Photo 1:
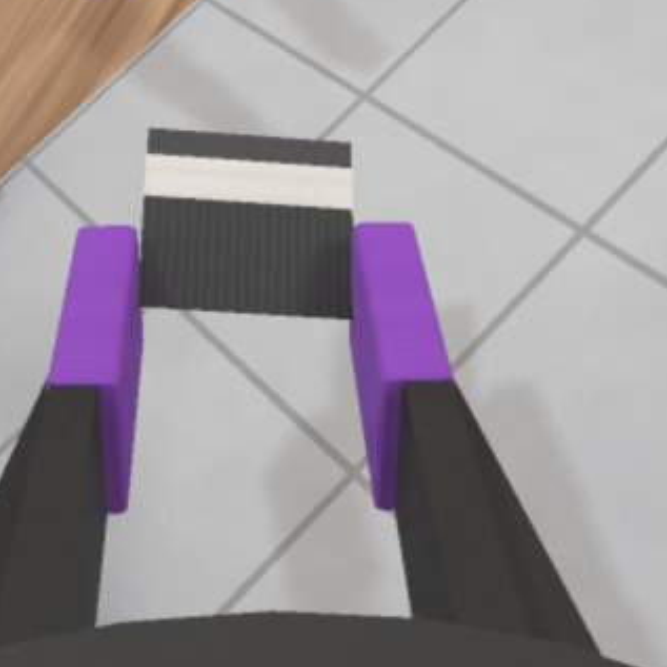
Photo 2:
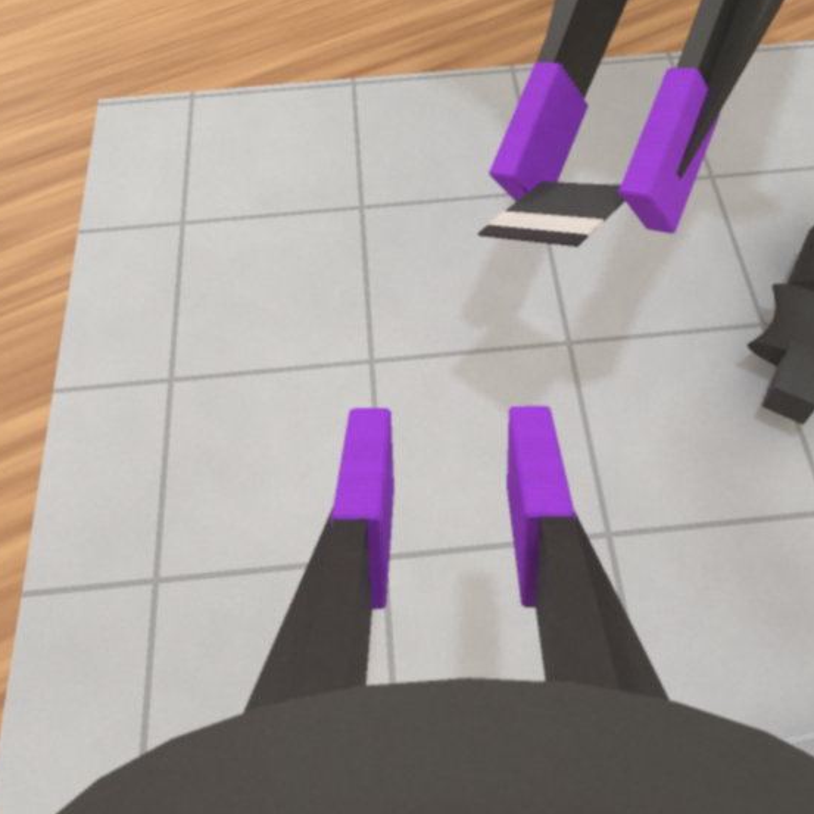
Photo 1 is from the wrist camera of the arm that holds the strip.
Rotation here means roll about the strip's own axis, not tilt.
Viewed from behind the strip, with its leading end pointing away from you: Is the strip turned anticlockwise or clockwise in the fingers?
clockwise

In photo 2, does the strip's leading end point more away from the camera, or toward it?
toward
